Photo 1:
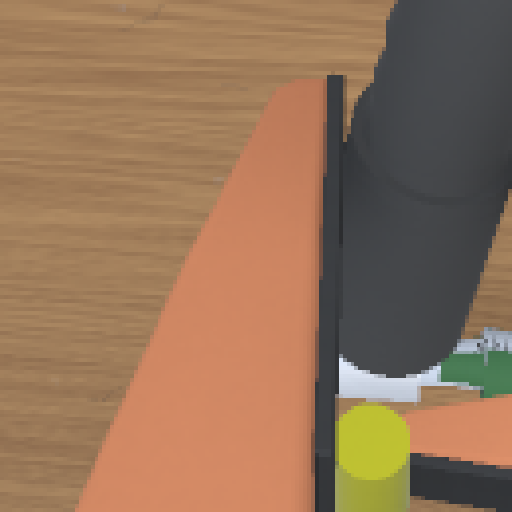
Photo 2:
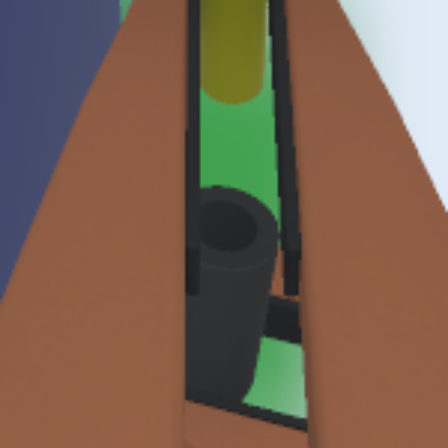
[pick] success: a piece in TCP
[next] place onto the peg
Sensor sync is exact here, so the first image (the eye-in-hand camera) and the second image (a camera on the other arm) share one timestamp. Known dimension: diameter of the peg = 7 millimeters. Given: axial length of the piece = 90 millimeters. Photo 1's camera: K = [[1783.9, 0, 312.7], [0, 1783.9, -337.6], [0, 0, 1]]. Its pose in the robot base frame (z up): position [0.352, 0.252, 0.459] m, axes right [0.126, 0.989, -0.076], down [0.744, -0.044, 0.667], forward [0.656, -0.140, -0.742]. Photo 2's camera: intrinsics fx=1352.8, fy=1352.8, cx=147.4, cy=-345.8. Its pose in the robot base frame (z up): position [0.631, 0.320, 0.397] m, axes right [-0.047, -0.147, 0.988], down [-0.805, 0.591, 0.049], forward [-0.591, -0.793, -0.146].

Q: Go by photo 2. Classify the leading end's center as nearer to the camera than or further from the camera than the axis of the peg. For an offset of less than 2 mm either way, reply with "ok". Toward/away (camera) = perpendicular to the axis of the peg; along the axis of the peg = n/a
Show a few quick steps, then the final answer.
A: Photo 2: leading end at (224, 225), peg at (231, 77)
Photo 1: leading end at (386, 307), peg at (371, 441)
Let g be the gap along the axis, d the offset away from photo 2's camera, and s the offset to the right in photo 2
s ≈ -0.3 mm
In photo 2 it looks 16.1 mm out along the axis: 0.67 g - 0.74 d = 16.1
In photo 1 it looks 1.2 mm across the axis (right is positive): -0.99 d - 0.13 s = 1.2
Solving: g = 22.7 mm, d = -1.2 mm
Answer: ok
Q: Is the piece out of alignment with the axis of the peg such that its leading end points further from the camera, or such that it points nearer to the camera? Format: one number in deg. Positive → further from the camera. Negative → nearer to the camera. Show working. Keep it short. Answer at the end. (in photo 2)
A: Leading end at (224, 225)
20 mm back along its center line: (203, 353)
If it were straight, that would be at (222, 331)
The difference has a component of 24.4 px nearer to the camera
At about 7.83 px/mm, that's 24.4 / 7.83 = 3.1 mm
Its back end leans asin(3.1 / 20) = 9° that way, so its leading end points further from the camera
Answer: 9
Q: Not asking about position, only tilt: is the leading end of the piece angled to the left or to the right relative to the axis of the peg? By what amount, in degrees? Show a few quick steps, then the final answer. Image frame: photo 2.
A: Leading end at (224, 225)
20 mm back along its center line: (203, 353)
If it were straight, that would be at (222, 331)
The difference has a component of 17.7 px to the left
At about 8.3 px/mm, that's 17.7 / 8.3 = 2.1 mm
Its back end leans asin(2.1 / 20) = 6° that way, so its leading end points to the right
Answer: right, 6°
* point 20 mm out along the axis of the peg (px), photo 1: (371, 326)
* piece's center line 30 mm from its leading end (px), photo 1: (458, 60)
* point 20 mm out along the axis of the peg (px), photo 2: (228, 201)
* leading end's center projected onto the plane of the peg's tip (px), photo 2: (228, 86)
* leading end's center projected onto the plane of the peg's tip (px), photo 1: (384, 439)
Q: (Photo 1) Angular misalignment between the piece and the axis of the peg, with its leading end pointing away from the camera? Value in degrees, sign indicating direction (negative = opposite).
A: -5
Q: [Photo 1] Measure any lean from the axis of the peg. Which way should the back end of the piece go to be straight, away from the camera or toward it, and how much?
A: Toward the camera, 5 degrees.
